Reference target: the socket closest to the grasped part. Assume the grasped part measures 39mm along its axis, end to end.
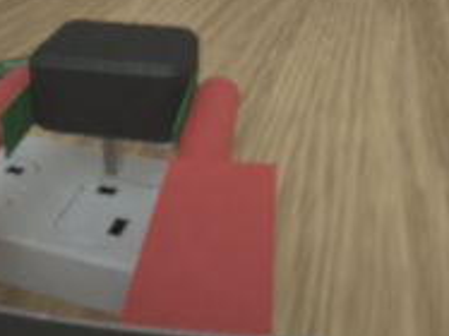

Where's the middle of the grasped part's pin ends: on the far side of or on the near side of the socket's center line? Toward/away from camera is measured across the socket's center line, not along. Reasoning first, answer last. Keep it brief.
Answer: Leading end at [120, 157], socket at [126, 213]
Gap along the axis ≈ 17.1 mm
Pushed straight in, it lands at [123, 201]
Its miss has a component of 12.3 px to the far side
Scale that way ≈ 1.84 px/mm
Offset = 12.3 / 1.84 = 6.7 mm
=> Far side
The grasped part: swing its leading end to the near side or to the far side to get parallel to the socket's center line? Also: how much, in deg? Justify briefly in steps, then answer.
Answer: Leading end at [120, 157]
30 mm back along its center line: [117, 68]
If it were straight, that would be at [117, 68]
The difference has a component of 0.0 px to the far side
At about 1.36 px/mm, that's 0.0 / 1.36 = 0.0 mm
Its rear end leans asin(0.0 / 30) = 0° that way
=> 0°
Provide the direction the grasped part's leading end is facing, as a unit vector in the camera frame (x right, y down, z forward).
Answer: [-0.10, 0.90, 0.43]
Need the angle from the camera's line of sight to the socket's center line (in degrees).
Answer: 53°
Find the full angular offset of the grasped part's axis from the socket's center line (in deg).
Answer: 0°
